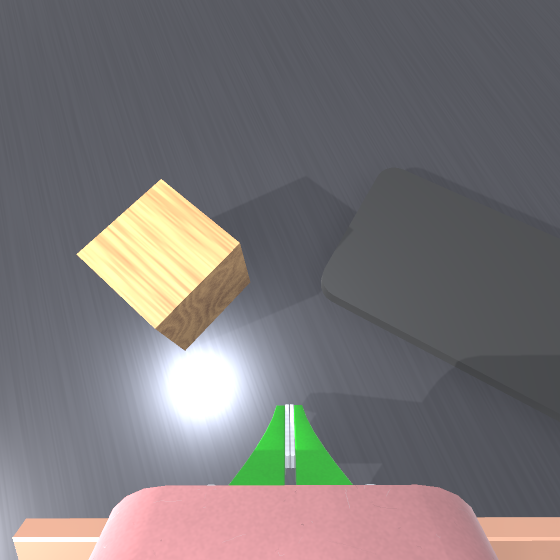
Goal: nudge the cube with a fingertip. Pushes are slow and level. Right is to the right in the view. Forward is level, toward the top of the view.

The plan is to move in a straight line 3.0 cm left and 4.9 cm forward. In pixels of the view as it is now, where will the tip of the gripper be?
(215, 284)

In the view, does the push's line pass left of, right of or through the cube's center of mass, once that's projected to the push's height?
Right of it

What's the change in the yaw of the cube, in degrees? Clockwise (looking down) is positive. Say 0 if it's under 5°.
-14

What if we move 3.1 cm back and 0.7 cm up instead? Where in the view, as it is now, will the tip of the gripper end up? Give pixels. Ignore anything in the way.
(290, 508)

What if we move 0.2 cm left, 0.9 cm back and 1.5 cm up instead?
(282, 438)
